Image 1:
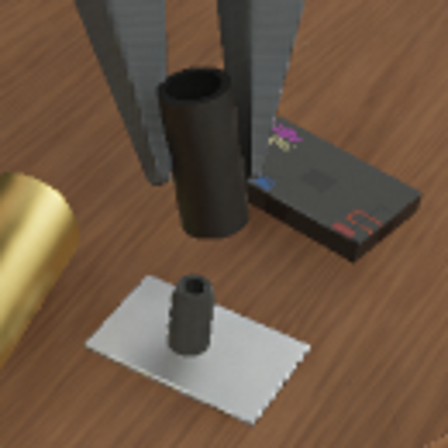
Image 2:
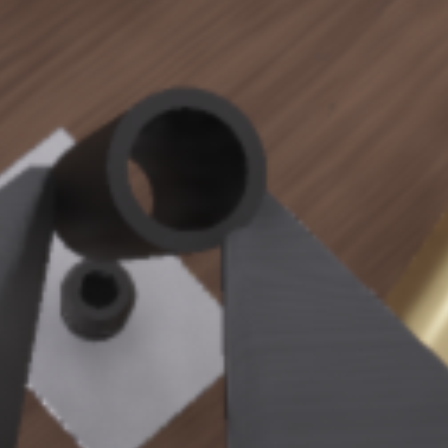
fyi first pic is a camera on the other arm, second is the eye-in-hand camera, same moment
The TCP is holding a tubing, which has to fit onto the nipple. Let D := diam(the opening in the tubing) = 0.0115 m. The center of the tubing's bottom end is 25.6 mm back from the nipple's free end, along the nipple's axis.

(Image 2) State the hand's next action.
Swing the tubing's top 11 deg to the left and 8 deg toward the top of the picture, pivoting on its bottom. Shift the tubing 7 mm toward the bottom of the picture. Then slide it straight on.
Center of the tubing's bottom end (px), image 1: (215,220)
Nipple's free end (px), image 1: (194,286)
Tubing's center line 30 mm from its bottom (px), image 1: (195,98)
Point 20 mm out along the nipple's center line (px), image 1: (202,220)
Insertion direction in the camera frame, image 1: [-0.07, 0.66, 0.74]
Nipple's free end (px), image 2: (99,289)
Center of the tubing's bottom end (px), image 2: (106,199)
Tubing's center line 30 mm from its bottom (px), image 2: (179,172)
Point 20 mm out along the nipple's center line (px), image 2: (104,263)
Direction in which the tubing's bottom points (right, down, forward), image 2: [-0.32, 0.25, 0.91]
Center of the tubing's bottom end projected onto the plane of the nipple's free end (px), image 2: (98,242)
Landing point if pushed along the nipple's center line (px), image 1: (204,305)
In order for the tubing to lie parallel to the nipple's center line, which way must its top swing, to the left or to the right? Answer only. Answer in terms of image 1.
Right
